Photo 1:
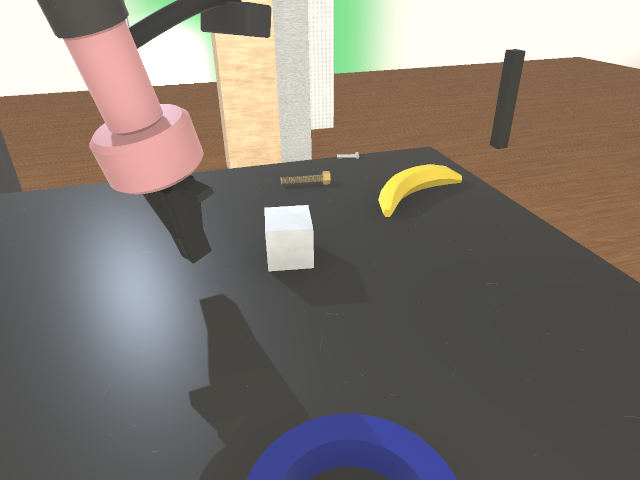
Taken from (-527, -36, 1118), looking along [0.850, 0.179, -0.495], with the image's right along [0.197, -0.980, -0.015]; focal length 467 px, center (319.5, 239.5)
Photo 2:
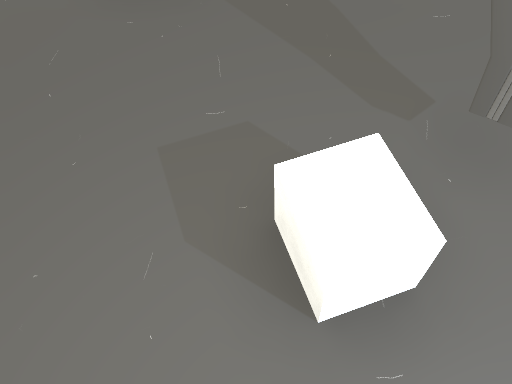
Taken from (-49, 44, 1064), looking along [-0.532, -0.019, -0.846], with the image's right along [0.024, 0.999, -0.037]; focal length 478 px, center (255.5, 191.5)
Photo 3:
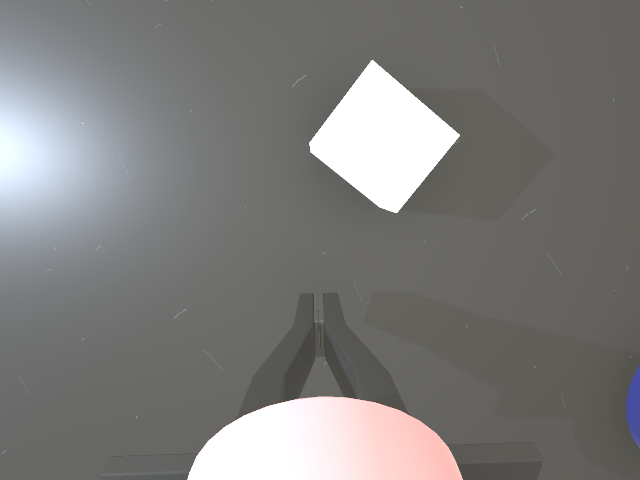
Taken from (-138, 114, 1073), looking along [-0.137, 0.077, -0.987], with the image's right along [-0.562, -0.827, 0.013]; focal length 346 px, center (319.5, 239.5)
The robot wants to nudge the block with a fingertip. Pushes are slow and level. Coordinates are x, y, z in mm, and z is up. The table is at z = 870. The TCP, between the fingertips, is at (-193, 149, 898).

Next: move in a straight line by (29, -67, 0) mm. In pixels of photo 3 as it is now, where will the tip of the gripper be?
(396, 191)

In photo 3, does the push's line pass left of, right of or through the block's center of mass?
Right of it

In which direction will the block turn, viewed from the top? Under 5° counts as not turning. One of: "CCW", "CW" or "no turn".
CCW

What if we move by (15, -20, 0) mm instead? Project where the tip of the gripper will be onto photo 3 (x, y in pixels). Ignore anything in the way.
(334, 265)
